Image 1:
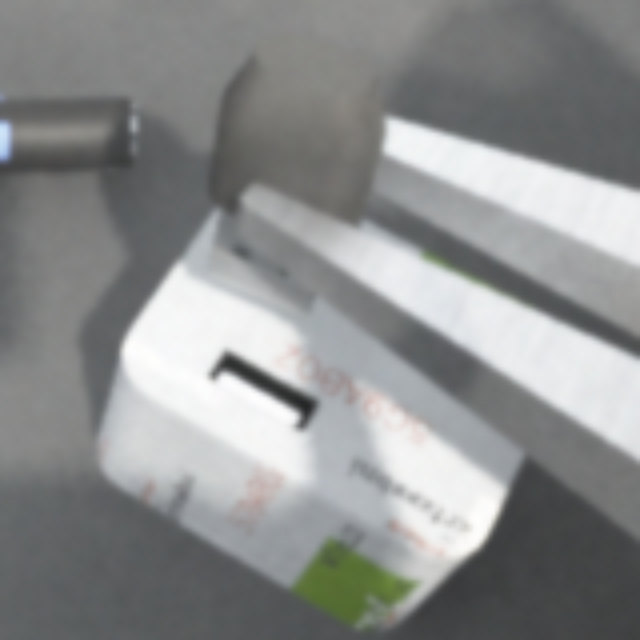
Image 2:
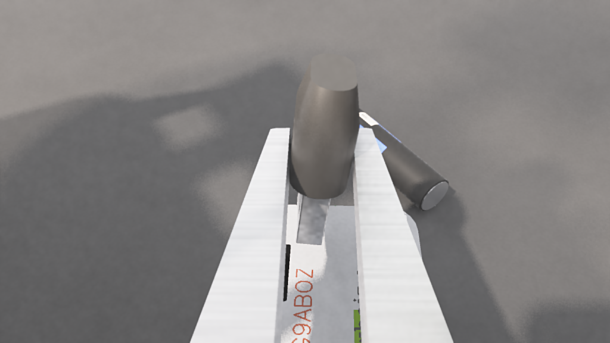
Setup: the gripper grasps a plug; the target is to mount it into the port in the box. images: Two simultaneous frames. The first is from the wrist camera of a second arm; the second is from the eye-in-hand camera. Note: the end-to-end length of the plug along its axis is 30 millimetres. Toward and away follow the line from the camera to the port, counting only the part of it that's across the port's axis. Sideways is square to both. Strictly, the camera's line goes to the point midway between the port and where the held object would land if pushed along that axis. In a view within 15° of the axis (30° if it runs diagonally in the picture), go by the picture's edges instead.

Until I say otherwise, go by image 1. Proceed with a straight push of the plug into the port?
No. Swing the plug's upper end 8° right and 8° to the near side, pivoting on its lower end. Move the plug 4.5 mm right and 6.6 mm to the near side. Then push it straight in.
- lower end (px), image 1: (265,285)
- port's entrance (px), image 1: (263,389)
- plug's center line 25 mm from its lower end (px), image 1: (306,104)
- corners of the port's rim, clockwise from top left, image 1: (225,346), (322,401), (303,433), (205,377)
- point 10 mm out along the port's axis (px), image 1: (285,345)
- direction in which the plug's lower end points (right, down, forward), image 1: [0.00, 0.64, 0.77]
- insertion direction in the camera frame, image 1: [-0.05, 0.48, 0.88]
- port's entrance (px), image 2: (276,271)
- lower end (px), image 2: (309,220)
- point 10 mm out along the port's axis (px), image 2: (272,240)
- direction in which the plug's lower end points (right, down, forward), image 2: [-0.11, 0.77, 0.63]
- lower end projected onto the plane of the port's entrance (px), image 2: (309,248)
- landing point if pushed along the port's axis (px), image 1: (247,327)
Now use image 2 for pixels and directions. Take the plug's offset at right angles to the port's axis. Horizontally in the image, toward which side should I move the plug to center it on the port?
The left.
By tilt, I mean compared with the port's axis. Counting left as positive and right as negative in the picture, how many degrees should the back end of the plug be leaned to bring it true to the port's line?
8°
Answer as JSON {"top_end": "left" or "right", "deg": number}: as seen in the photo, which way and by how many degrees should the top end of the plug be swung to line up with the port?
{"top_end": "left", "deg": 8}
